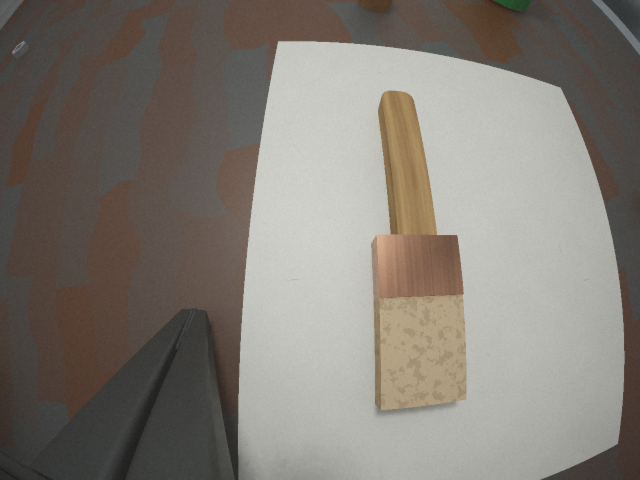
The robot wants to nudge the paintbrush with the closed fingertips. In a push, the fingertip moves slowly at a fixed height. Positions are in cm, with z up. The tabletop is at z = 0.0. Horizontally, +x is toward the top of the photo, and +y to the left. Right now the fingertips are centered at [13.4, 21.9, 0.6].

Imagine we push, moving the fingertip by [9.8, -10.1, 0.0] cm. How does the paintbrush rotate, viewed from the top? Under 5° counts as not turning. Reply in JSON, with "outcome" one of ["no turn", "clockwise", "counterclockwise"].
{"outcome": "clockwise"}

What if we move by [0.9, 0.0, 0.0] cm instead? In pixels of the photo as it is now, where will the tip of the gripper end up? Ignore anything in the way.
[198, 294]

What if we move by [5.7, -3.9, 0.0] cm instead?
[291, 191]

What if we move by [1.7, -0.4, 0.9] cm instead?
[201, 272]
